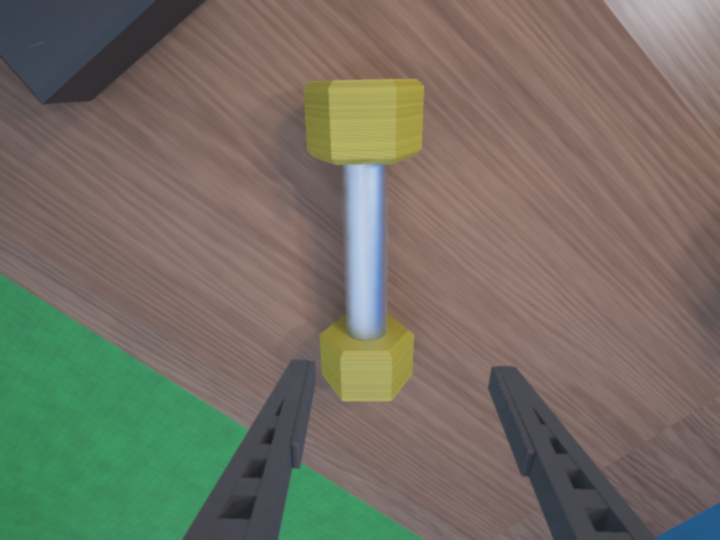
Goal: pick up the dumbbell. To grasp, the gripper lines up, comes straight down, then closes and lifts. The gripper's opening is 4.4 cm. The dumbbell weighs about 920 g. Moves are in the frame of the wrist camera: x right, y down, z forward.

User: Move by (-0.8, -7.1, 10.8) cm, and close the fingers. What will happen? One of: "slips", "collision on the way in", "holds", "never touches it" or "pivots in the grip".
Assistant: pivots in the grip
